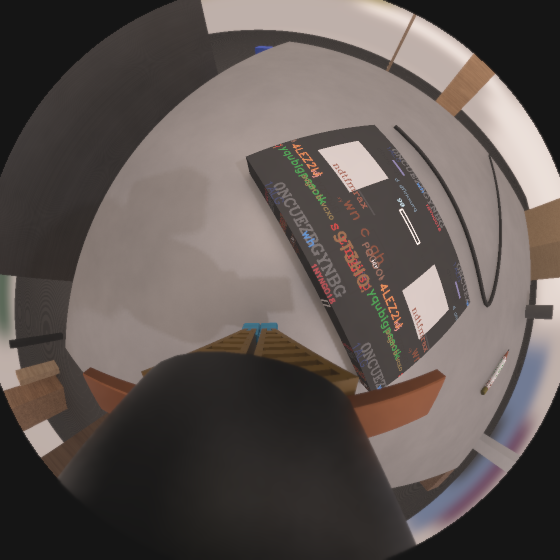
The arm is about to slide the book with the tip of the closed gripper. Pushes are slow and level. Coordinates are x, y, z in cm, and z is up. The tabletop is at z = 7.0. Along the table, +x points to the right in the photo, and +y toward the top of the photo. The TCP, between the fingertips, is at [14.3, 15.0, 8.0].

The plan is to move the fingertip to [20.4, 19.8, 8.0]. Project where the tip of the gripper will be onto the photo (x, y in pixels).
[355, 254]

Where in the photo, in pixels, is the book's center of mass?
[384, 235]

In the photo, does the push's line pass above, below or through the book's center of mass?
Through it

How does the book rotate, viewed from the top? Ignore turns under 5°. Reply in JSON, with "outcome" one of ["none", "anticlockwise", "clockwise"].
{"outcome": "none"}

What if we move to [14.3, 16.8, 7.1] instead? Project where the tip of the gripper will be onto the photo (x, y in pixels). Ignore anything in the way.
[261, 300]

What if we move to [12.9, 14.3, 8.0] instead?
[238, 339]

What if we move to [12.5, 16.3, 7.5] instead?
[233, 308]
